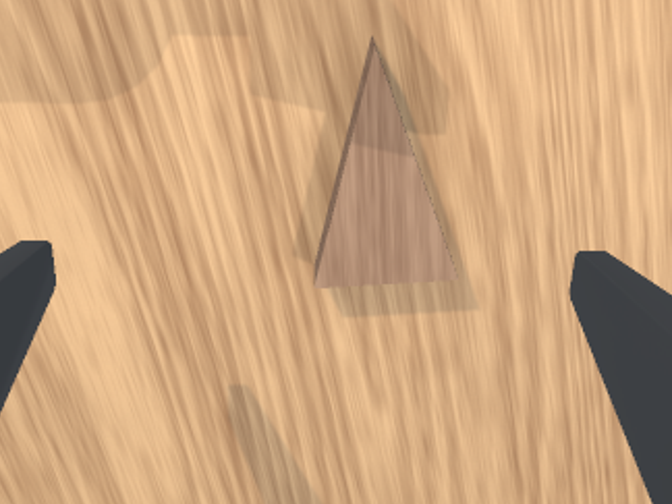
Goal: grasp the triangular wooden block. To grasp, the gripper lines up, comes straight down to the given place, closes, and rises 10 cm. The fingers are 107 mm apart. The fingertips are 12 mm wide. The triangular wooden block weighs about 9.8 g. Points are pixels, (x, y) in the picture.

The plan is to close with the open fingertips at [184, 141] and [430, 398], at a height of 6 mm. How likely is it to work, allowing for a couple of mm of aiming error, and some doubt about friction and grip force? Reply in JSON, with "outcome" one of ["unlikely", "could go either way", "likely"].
{"outcome": "could go either way"}
